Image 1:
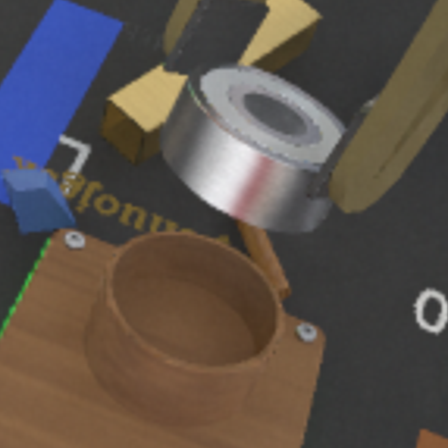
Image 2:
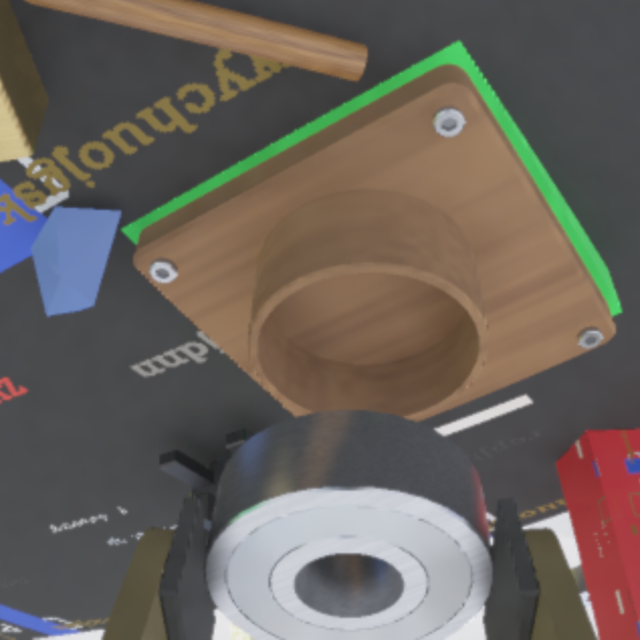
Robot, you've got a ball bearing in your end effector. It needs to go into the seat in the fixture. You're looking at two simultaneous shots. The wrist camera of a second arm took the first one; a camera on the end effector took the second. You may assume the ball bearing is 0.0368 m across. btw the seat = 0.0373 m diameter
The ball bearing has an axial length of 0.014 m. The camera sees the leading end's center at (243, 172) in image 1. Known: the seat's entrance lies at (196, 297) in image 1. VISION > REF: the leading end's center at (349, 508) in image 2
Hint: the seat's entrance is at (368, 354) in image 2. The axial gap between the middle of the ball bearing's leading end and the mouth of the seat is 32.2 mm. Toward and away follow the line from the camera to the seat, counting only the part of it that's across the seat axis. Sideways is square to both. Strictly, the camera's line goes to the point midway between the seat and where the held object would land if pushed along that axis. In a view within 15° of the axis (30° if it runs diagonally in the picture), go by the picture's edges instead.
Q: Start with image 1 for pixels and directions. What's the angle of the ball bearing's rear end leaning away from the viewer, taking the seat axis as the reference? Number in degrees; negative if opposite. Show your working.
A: If it were straight, the ball bearing would be seen about 53° from end-on
It's seen about 64° from end-on
Its rear end leans 64 - 53 = 11° away from the viewer, so its leading end points toward the viewer
So: 11

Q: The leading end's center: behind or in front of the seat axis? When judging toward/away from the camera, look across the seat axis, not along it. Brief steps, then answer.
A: Image 1: leading end at (243, 172), seat at (196, 297)
Image 2: leading end at (349, 508), seat at (368, 354)
Let g be the gap along the axis, d the offset away from image 1's camera, and s the offset to the right in image 1
s ≈ -1.2 mm
In image 1 it looks 26.3 mm out along the axis: 0.73 g + 0.69 d = 26.3
In image 2 it looks 21.8 mm out along the axis: 0.74 g - 0.59 d - 0.31 s = 21.8
Solving: g = 32.2 mm, d = 4.1 mm
So: behind

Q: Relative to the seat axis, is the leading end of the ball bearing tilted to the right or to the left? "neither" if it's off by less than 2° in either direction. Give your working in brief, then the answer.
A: Leading end at (243, 172)
10 mm back along its center line: (265, 131)
If it were straight, that would be at (259, 133)
The difference has a component of 4.9 px to the right
At about 5.17 px/mm, that's 4.9 / 5.17 = 0.9 mm
Its rear end leans asin(0.9 / 10) = 5° that way, so its leading end points to the left
So: left
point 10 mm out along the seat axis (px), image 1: (210, 265)
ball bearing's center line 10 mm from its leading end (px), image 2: (349, 563)
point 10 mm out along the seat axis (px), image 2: (369, 400)
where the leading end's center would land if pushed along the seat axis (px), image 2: (349, 341)
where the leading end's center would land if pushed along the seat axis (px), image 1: (196, 282)
